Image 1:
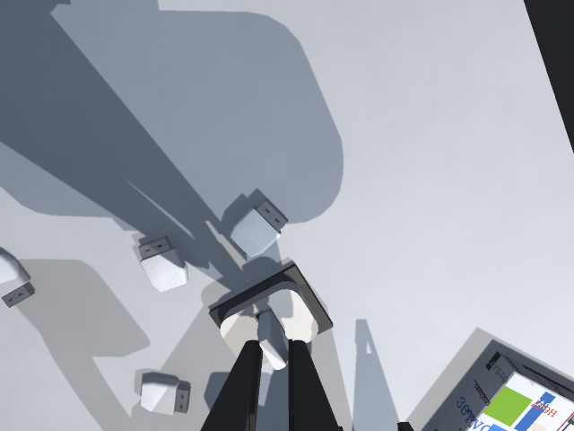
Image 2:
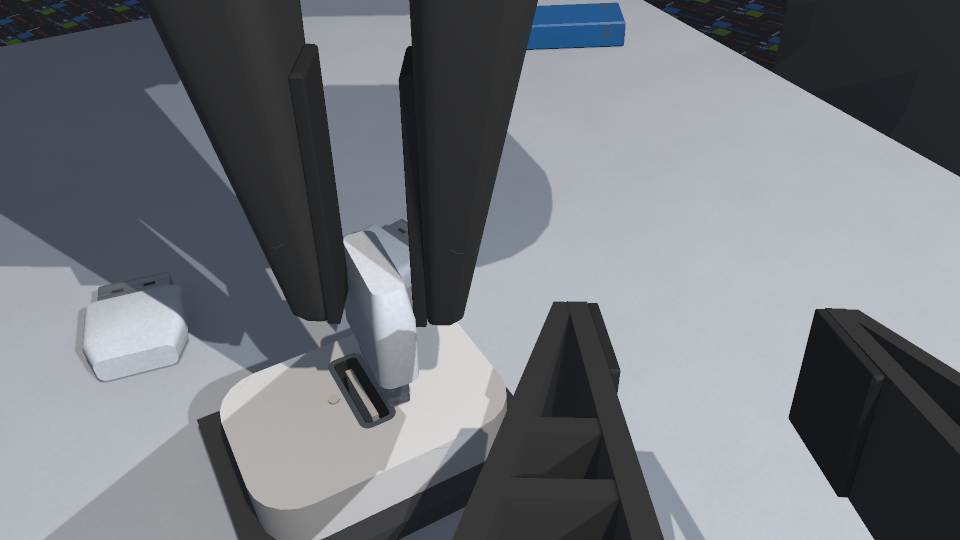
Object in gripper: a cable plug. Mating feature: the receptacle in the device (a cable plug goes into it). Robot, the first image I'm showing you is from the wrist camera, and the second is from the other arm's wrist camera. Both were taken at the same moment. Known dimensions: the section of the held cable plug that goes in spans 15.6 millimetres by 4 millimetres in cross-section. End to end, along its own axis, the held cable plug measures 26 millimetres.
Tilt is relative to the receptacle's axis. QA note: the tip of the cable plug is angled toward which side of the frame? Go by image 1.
Left

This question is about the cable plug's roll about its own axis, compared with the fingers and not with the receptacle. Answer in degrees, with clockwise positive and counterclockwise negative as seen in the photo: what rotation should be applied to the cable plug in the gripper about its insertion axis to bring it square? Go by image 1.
+28°

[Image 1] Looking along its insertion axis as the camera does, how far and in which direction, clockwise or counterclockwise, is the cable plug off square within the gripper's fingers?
It's 28° counterclockwise off square in the fingers.

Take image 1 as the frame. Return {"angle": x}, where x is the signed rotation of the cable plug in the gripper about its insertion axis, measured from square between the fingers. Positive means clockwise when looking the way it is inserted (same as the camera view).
{"angle": -28}

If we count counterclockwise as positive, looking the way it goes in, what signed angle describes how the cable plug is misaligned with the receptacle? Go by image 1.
-4°

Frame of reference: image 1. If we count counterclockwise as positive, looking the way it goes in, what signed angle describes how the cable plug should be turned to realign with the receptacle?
4°

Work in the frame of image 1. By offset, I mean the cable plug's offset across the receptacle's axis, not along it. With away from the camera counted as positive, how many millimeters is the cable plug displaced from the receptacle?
-3.6 mm

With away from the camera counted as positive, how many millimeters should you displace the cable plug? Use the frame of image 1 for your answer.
3.6 mm

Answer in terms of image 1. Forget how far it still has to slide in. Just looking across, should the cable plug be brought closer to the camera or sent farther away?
farther away

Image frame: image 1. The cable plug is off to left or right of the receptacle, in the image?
Right

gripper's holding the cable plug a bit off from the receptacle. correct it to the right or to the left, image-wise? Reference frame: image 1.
to the left
